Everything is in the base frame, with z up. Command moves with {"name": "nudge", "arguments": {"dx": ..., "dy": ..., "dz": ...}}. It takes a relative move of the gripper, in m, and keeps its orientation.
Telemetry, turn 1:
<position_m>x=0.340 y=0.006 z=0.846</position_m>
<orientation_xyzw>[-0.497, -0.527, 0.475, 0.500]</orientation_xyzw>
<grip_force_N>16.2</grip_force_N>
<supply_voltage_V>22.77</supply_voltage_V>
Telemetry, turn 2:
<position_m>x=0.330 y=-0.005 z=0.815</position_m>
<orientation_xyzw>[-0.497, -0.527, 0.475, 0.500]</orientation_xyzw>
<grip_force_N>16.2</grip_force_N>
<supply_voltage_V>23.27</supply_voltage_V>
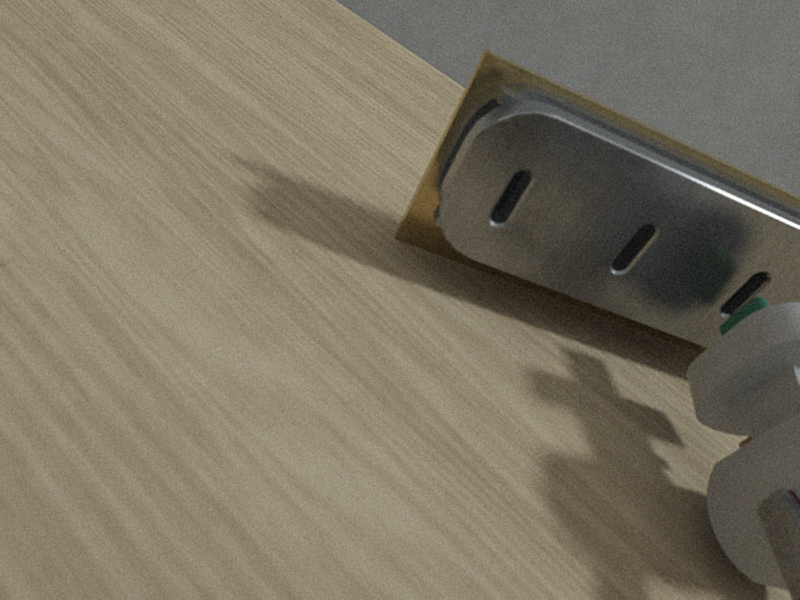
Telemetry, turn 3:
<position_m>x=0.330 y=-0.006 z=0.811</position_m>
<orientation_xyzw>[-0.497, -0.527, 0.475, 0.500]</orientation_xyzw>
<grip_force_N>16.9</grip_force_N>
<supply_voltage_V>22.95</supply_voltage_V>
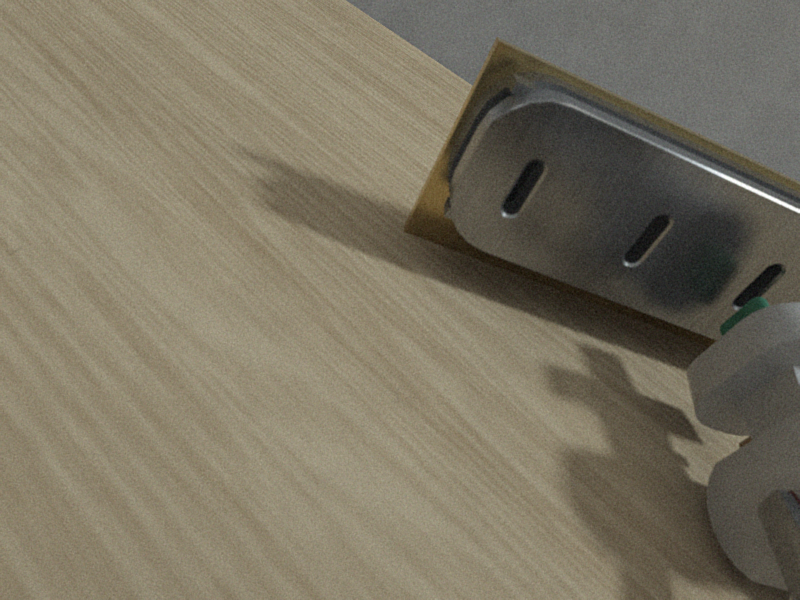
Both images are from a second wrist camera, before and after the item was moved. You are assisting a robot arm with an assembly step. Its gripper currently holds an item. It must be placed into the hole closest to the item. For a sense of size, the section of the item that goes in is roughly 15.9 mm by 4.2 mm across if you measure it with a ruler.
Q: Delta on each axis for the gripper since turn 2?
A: x=0.000 y=-0.001 z=-0.004
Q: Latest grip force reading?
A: 16.9 N
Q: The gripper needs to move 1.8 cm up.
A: {"name": "nudge", "arguments": {"dx": 0.000, "dy": 0.000, "dz": 0.018}}
